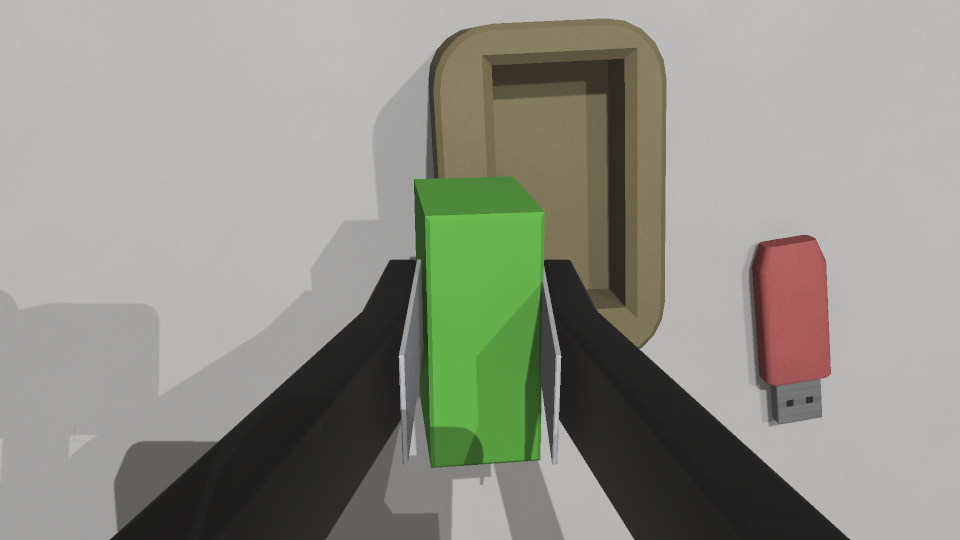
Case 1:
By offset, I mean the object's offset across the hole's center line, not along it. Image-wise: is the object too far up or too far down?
Too far down
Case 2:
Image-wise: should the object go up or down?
Up
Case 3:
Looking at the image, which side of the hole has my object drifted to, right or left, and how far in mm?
Left, 20.2 mm
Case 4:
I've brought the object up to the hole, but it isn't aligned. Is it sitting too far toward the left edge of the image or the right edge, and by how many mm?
The left edge, 20.2 mm
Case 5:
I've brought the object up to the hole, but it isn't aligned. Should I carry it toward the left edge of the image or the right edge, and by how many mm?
The right edge, 20.2 mm
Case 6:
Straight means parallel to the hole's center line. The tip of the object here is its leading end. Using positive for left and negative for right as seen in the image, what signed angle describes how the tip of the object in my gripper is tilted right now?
2.8°
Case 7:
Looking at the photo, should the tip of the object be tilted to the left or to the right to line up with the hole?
To the right.
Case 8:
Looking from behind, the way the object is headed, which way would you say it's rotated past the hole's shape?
Clockwise.
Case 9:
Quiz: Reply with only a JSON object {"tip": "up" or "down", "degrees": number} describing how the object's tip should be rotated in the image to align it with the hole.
{"tip": "down", "degrees": 2.2}
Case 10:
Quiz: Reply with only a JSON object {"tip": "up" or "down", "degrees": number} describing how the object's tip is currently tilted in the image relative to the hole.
{"tip": "up", "degrees": 2.2}
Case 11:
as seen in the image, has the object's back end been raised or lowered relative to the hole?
it's been lowered.
